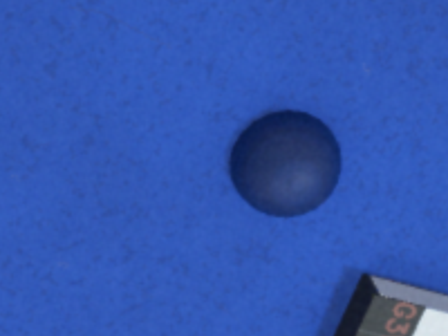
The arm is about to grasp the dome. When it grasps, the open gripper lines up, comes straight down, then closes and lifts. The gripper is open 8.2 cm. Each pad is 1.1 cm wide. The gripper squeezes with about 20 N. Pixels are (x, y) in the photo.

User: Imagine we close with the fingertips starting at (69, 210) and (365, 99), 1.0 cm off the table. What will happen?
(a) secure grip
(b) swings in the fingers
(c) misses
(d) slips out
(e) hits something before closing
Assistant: d
